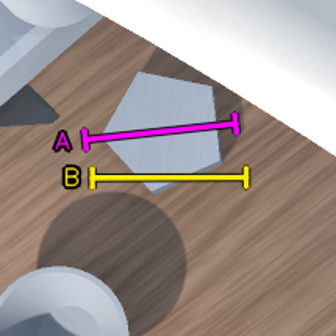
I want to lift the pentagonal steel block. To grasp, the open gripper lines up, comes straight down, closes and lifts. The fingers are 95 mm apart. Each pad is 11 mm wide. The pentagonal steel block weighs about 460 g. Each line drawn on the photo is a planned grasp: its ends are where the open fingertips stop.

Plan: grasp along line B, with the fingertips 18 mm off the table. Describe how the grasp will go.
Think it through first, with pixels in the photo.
Open fingertips: [92, 178] and [246, 177]
Way in: clear.
Between the pads: nothing. They close 3 mm short of it.
Answer: The fingers miss it, and close on air.
